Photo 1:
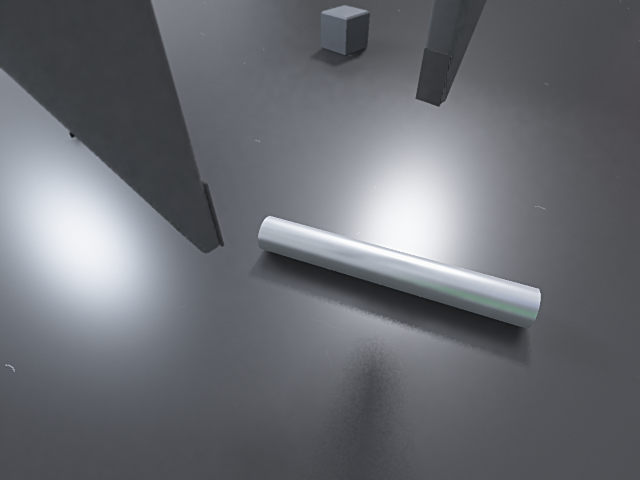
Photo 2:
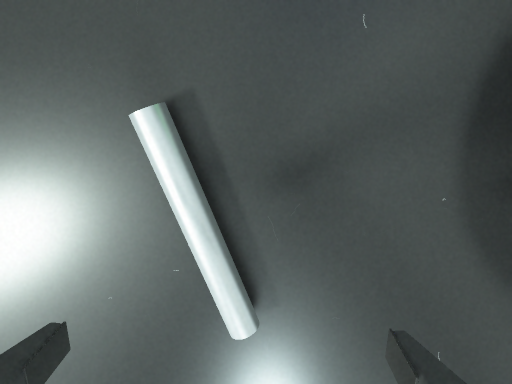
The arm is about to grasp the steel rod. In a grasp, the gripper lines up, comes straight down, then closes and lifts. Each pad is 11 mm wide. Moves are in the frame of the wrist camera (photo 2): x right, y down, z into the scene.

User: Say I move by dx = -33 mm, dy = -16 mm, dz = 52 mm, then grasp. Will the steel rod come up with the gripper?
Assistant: No
